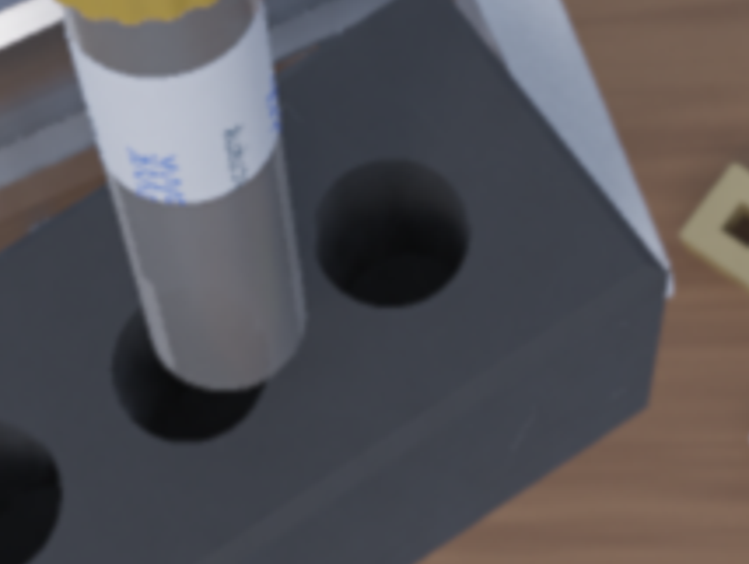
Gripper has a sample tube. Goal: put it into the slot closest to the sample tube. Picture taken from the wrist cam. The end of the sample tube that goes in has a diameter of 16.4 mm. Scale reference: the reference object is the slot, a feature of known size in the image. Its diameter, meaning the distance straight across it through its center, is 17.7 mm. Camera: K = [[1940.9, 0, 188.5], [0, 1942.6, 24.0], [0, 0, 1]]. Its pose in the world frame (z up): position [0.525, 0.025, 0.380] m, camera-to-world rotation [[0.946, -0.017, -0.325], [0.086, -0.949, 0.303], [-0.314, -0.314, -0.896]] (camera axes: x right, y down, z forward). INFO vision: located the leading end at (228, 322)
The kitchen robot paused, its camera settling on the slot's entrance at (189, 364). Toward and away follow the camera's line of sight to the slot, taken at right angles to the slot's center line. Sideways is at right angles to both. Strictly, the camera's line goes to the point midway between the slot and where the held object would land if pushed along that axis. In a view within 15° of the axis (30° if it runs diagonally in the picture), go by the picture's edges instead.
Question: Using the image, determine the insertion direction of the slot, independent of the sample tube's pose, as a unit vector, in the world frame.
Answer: [-0.14, -0.12, -0.98]
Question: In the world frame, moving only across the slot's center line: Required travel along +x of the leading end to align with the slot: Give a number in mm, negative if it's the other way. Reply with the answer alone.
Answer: -5.6
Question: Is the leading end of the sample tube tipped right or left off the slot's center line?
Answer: Left
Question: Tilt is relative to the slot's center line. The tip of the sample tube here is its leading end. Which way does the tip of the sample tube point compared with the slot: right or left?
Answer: Left
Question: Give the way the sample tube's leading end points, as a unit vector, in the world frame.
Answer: [-0.16, -0.32, -0.93]
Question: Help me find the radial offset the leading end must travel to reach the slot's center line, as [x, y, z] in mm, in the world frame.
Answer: [-5.6, -2.0, 1.0]
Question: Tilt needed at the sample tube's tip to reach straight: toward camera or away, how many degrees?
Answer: Away, 9°
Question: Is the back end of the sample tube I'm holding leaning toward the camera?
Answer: No.
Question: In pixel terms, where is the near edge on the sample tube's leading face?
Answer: (261, 377)
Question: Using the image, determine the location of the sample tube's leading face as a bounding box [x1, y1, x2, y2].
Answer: [159, 262, 297, 385]
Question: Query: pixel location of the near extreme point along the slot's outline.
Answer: (227, 432)
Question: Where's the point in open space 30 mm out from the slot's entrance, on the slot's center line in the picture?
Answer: (137, 279)
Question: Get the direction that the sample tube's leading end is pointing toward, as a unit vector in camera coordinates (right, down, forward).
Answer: [0.12, 0.60, 0.79]
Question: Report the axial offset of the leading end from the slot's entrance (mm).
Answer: 10.1 mm
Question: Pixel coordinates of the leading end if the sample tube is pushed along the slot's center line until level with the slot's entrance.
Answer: (242, 349)
